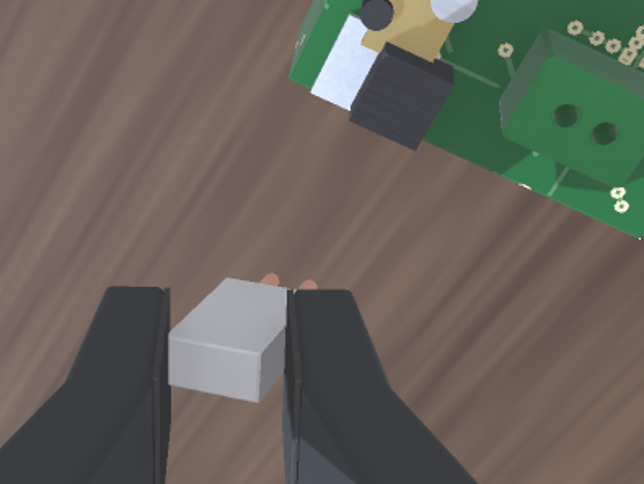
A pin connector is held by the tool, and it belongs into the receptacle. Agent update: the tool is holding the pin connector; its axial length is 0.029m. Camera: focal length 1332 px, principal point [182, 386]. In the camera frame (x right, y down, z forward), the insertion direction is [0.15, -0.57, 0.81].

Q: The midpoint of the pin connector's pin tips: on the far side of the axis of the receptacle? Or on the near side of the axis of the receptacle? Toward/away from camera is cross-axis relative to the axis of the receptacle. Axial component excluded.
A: far side
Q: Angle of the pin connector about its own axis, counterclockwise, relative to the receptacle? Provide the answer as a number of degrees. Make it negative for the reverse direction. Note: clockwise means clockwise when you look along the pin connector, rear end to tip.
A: 23.1
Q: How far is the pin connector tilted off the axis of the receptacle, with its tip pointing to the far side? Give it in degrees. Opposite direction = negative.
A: 10.9
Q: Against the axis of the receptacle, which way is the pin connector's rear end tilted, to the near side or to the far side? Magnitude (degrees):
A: 10.9° to the near side
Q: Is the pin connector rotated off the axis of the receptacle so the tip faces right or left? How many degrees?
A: 12.5° right
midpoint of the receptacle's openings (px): [585, 126]
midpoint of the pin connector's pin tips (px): [290, 283]
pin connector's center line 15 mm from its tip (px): [252, 325]
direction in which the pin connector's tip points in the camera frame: [0.38, -0.40, 0.84]
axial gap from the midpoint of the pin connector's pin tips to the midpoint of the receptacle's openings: 1.0 mm
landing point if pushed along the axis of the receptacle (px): [291, 279]
